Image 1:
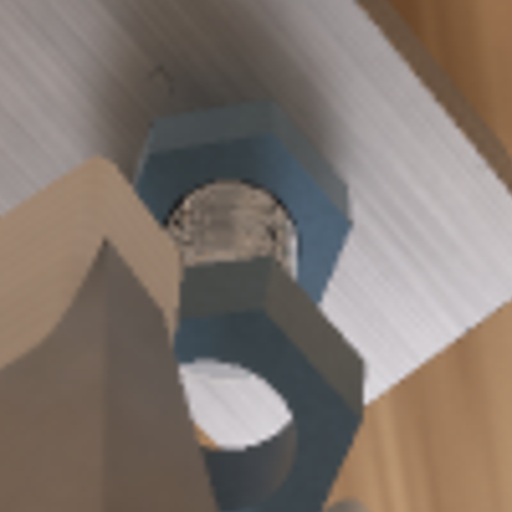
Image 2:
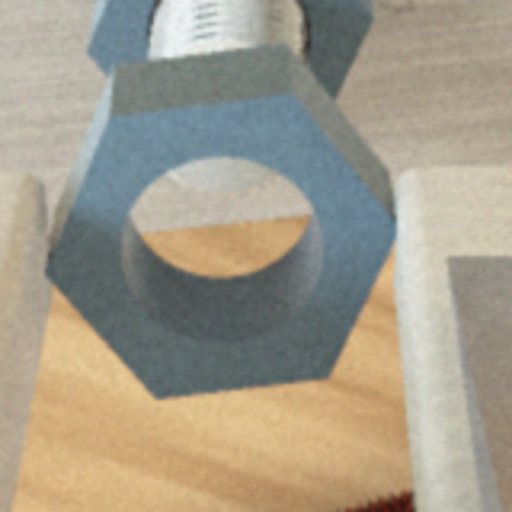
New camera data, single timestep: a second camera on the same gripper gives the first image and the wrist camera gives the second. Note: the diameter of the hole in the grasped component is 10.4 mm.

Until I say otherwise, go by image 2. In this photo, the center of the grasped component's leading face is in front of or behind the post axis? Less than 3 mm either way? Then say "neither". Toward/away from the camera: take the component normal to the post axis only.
neither
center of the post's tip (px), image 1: [226, 319]
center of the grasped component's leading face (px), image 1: [223, 377]
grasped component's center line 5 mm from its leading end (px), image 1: [216, 412]
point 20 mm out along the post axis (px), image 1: [219, 457]
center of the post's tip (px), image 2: [224, 122]
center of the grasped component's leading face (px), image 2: [221, 190]
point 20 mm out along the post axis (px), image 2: [216, 283]
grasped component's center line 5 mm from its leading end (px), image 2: [221, 225]
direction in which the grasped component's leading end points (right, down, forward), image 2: [-0.03, -0.44, 0.90]
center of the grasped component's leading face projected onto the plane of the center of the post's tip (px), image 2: [224, 122]
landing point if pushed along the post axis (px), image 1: [226, 319]
